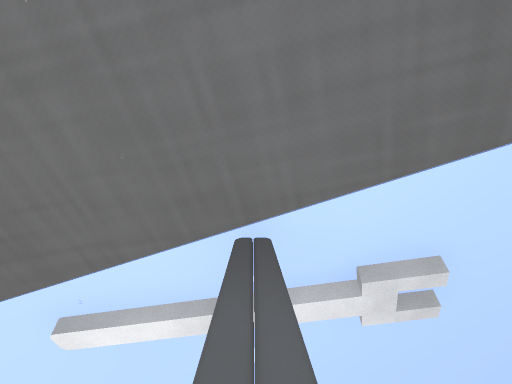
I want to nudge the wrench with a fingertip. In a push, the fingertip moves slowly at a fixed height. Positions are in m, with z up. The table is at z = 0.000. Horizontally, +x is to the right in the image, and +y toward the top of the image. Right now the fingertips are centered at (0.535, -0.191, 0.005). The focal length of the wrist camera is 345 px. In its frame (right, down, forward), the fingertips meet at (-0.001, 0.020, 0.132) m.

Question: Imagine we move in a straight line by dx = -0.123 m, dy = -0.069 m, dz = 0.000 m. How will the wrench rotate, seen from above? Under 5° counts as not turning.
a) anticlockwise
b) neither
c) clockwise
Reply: b

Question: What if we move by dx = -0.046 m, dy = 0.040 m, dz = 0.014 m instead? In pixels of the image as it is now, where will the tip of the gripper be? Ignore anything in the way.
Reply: (87, 184)
